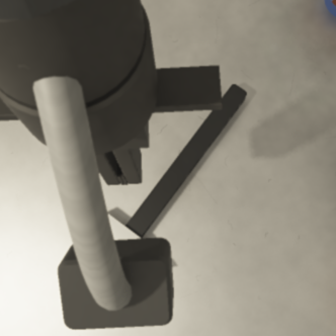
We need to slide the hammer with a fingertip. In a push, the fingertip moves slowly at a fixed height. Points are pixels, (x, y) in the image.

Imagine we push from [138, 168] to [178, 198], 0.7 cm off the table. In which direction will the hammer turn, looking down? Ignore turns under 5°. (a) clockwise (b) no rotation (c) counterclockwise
a
